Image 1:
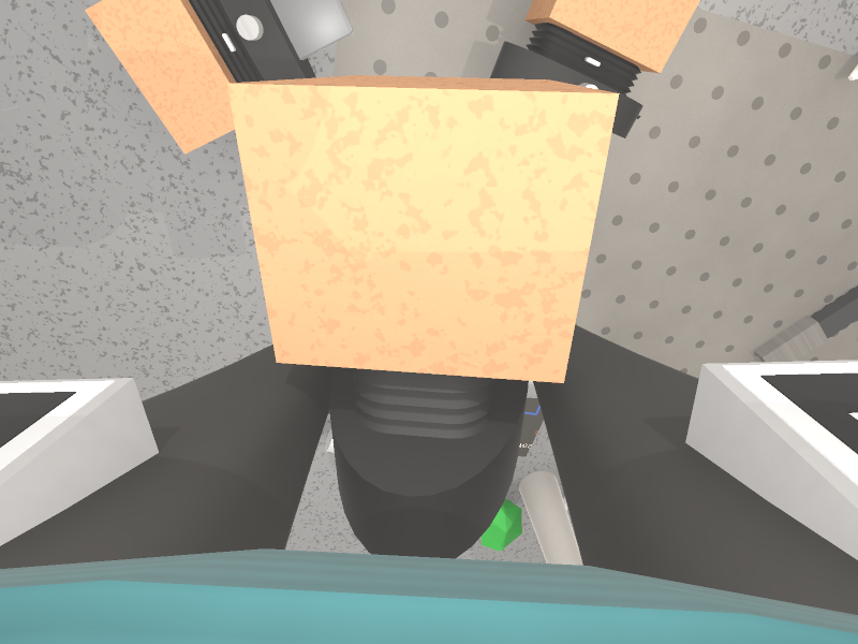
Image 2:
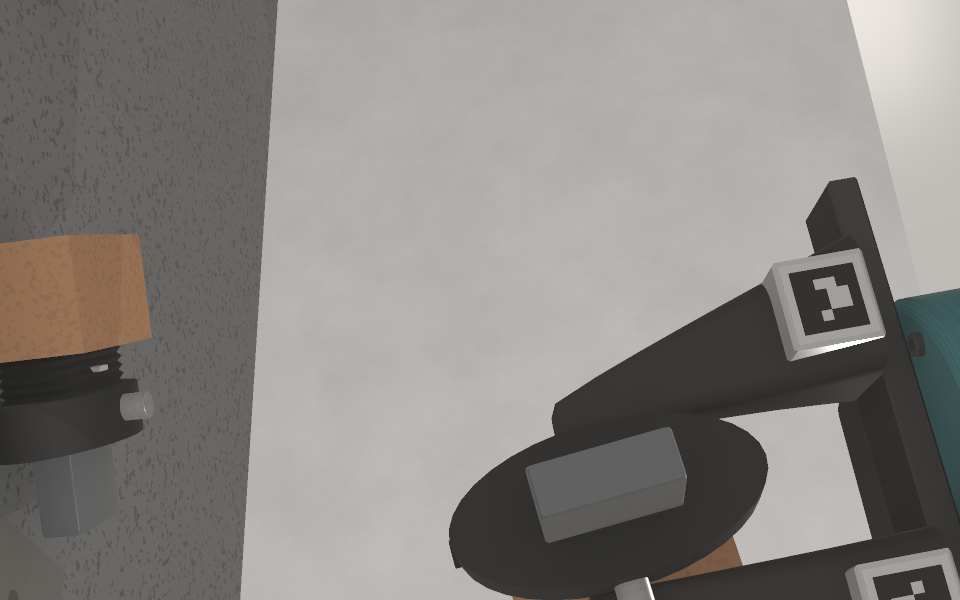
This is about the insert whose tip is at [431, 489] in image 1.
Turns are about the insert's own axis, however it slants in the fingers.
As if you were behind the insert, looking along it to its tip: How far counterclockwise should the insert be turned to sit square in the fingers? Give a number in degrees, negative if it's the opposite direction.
4

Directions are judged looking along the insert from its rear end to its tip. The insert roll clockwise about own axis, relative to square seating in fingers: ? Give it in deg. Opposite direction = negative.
4
